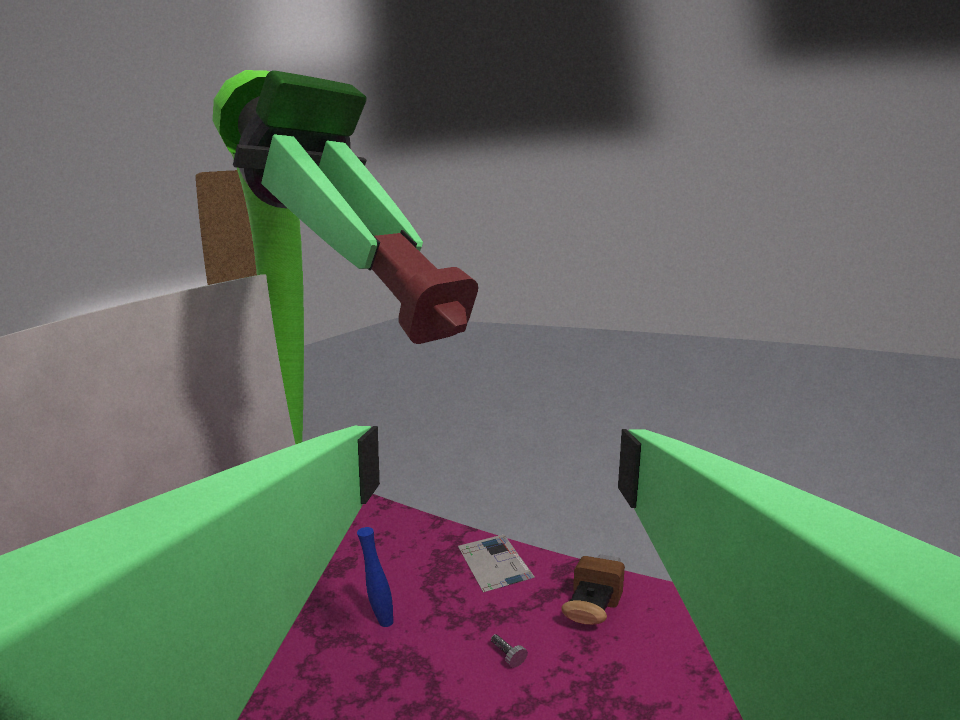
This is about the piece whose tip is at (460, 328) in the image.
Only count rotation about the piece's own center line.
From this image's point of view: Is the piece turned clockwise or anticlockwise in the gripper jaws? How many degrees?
9 degrees anticlockwise
